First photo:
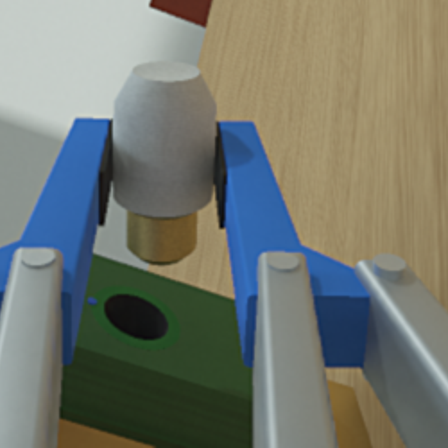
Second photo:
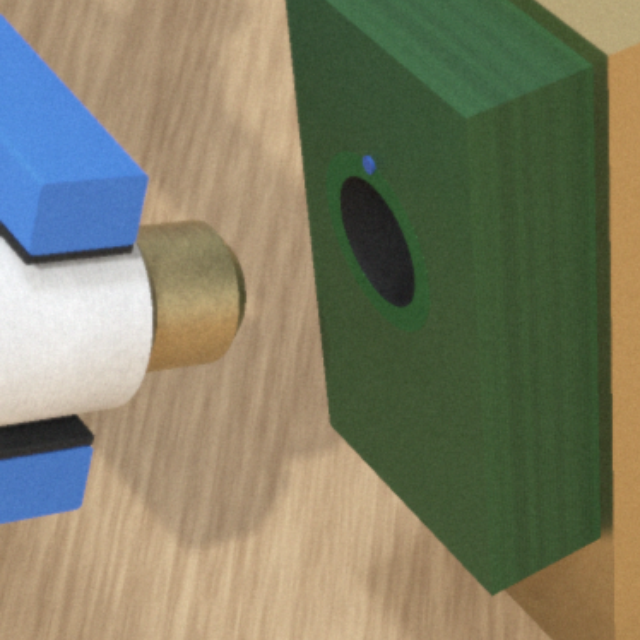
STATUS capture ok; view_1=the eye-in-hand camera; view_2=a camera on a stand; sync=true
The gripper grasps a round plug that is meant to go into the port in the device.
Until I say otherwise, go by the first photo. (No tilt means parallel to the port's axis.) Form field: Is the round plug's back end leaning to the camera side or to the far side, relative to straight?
The back end leans 4° to the camera side.
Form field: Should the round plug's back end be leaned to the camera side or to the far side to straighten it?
The back end should be leaned 4° to the far side.
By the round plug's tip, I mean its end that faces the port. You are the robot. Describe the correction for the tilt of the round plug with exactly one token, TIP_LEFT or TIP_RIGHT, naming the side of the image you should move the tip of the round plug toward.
TIP_LEFT
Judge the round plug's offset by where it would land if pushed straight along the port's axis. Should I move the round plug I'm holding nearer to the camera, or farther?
I should move it farther.
